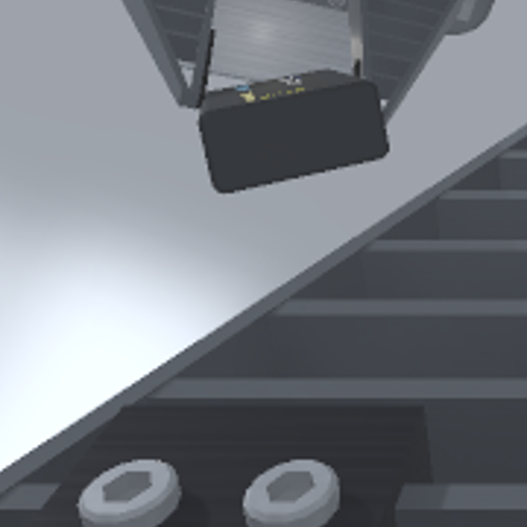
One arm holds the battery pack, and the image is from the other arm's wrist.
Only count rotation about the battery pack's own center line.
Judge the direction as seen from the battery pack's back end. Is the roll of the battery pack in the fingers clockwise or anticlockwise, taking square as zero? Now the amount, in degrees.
23 degrees clockwise
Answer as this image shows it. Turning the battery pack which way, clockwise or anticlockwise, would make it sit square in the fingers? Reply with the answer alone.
clockwise
